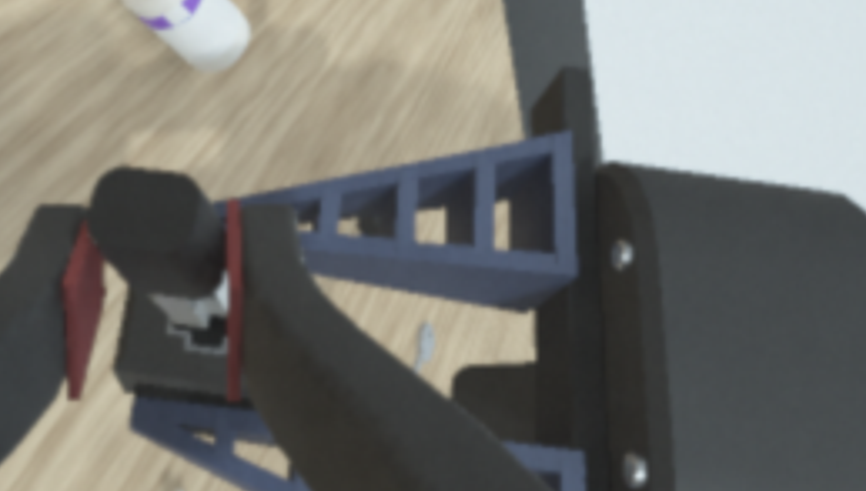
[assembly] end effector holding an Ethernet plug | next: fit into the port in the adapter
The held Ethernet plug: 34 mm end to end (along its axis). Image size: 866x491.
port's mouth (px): [210, 313]
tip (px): [198, 290]
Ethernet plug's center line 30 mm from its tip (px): [150, 219]
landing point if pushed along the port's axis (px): [200, 312]
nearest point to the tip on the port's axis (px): [209, 291]
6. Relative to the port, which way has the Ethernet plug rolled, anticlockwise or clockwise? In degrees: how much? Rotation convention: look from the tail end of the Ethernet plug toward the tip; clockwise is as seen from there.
clockwise, 3°
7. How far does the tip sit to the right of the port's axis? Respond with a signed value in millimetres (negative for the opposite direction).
-1.8
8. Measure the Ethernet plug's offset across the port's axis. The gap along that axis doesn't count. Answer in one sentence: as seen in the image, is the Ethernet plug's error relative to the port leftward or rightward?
Its error is leftward.
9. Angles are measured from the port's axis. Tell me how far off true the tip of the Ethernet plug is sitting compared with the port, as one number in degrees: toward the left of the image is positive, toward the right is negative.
-10°
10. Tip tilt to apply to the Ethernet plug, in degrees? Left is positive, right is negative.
+10°
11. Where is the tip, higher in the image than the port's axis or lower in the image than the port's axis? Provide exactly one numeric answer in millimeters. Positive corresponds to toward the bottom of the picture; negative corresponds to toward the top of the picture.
-0.1
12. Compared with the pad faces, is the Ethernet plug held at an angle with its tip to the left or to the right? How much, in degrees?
right, 10°
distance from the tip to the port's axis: 1.8 mm
